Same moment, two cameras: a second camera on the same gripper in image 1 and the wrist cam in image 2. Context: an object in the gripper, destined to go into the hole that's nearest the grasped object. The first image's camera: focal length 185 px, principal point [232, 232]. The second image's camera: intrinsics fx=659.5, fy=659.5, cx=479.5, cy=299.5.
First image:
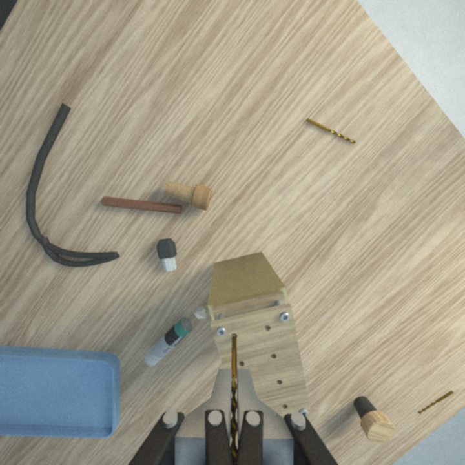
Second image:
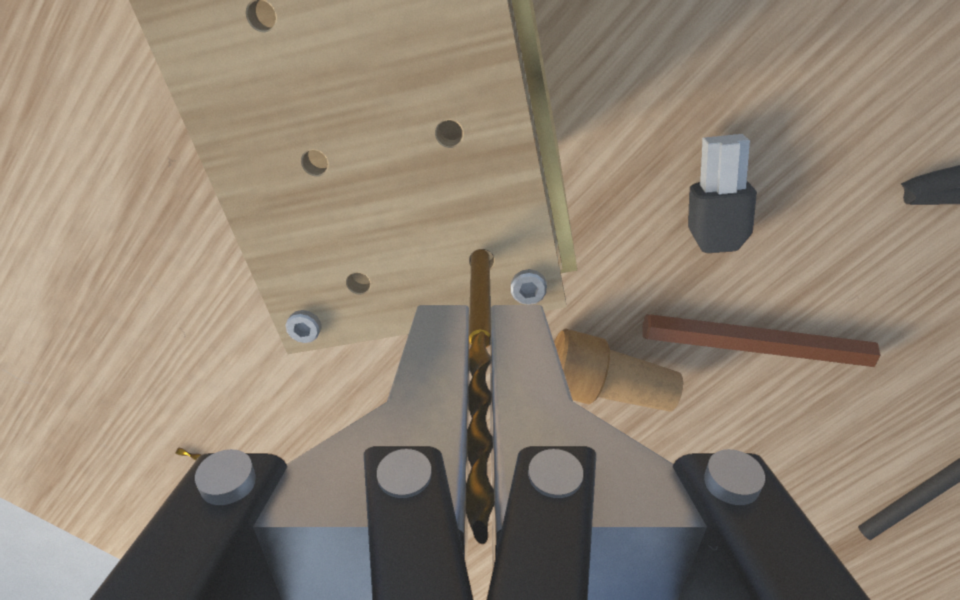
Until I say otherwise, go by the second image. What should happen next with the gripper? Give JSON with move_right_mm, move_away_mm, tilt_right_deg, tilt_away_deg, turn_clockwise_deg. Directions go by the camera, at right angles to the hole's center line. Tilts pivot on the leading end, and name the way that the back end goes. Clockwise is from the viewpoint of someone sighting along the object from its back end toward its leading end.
{"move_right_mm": 0.4, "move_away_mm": 0.8, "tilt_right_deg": -3, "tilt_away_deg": 1, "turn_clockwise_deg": 0}
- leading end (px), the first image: [234, 337]
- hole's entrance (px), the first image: [233, 336]
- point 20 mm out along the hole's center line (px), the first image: [235, 364]
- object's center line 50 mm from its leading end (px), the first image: [233, 442]
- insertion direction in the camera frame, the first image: [-0.04, -0.20, 0.98]
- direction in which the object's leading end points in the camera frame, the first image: [0.01, -0.21, 0.98]
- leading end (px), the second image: [480, 256]
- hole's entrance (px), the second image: [481, 260]
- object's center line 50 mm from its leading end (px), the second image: [480, 473]
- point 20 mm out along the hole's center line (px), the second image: [474, 324]
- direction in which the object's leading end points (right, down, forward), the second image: [0.00, -0.48, 0.88]
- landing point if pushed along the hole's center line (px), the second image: [480, 256]
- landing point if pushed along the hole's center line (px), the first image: [234, 337]
